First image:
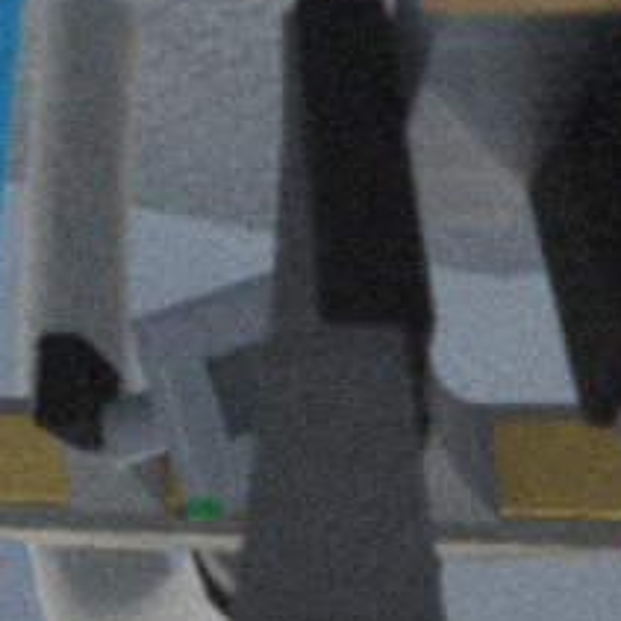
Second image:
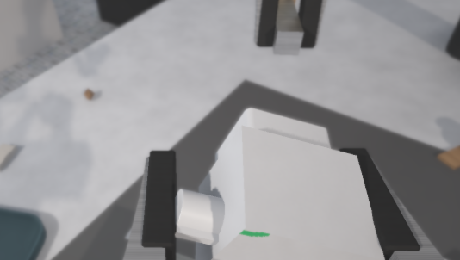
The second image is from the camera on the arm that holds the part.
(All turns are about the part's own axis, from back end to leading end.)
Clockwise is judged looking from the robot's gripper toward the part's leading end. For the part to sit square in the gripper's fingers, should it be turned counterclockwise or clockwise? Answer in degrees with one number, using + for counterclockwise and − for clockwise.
+18.3
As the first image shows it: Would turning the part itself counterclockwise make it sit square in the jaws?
No
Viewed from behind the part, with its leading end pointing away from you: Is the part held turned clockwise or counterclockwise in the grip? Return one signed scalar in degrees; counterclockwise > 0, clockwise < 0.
-18.3
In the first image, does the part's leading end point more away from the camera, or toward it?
Toward
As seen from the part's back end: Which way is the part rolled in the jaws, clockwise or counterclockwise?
Clockwise
